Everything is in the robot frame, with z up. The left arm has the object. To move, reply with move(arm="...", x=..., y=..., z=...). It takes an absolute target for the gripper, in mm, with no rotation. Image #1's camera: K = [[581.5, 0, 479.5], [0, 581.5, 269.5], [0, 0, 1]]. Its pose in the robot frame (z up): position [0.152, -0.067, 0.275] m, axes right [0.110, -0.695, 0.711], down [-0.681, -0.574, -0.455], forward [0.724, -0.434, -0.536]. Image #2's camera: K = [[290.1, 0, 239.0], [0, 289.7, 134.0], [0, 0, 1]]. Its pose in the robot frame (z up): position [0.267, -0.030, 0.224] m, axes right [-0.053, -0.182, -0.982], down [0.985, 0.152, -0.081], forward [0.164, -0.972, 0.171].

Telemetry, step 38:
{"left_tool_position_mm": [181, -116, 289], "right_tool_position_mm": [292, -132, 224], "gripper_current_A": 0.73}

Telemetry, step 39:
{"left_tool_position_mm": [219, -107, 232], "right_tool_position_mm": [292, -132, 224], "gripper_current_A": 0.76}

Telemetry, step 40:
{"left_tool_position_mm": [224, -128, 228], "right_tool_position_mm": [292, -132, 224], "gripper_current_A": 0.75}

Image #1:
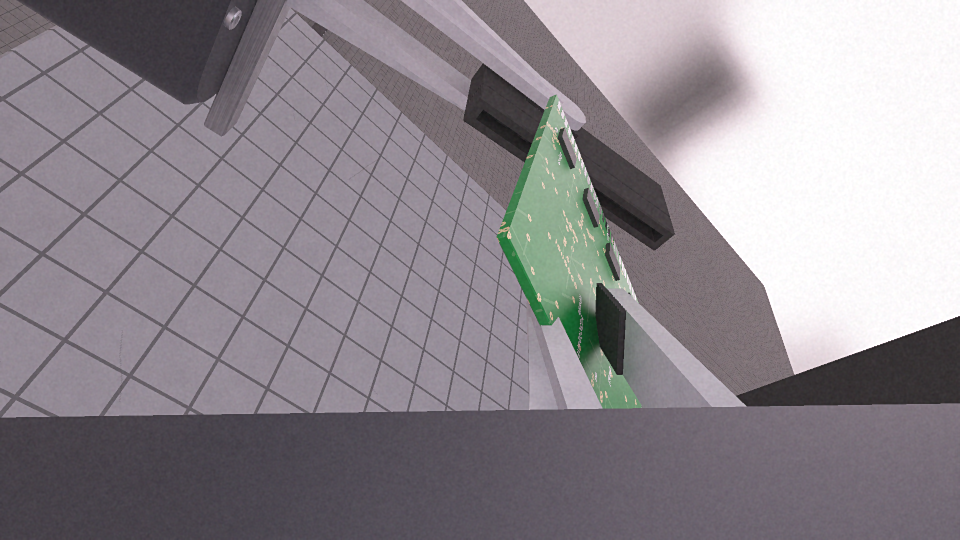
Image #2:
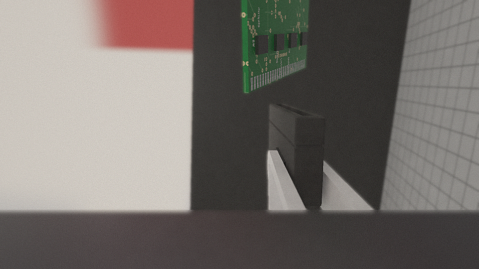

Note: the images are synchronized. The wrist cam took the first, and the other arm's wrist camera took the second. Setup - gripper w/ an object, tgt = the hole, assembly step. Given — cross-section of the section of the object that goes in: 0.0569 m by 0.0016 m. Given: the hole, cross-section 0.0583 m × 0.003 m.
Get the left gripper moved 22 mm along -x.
move(arm="left", x=202, y=-128, z=228)
